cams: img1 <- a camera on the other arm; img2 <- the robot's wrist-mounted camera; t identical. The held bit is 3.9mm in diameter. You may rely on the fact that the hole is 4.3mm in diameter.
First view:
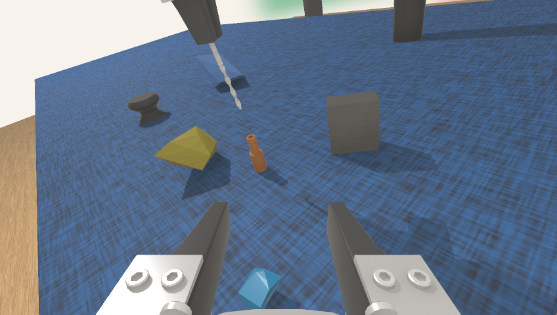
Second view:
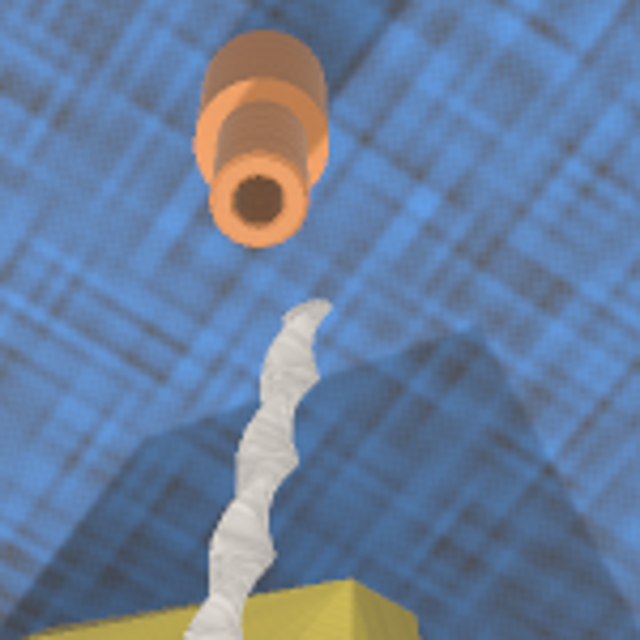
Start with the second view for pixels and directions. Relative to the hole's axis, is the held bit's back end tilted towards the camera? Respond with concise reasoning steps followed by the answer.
If it were straight, the held bit would be seen about 21° from end-on
It's seen about 33° from end-on
Its back end leans 33 - 21 = 12° away from the camera, so its leading end points towards the camera
Answer: no
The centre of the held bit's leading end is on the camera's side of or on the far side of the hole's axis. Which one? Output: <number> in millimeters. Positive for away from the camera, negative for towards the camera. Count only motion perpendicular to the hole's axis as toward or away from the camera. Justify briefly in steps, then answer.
The second view: leading end at (306, 313), hole at (259, 201)
The first view: leading end at (240, 109), hole at (250, 136)
Let g be the gap along the axis, d the offset away from the second view's camera, and s the offset to the right in the second view
s ≈ 3.7 mm
In the second view it looks 7.7 mm out along the axis: 0.3 g + 0.95 d - 0.04 s = 7.7
In the first view it looks 23.9 mm out along the axis: 0.88 g + 0.22 d - 0.42 s = 23.9
Solving: g = 29.2 mm, d = -0.9 mm
Answer: -0.9
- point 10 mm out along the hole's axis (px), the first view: (247, 127)
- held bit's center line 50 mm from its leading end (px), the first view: (212, 46)
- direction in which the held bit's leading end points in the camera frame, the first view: [0.36, 0.85, 0.38]
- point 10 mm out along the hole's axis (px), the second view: (257, 239)
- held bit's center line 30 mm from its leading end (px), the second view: (234, 582)
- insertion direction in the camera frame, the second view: [0.07, -0.40, 0.91]
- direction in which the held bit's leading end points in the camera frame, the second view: [0.21, -0.57, 0.79]
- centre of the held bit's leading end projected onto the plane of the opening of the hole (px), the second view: (303, 190)
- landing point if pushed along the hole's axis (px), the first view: (250, 138)
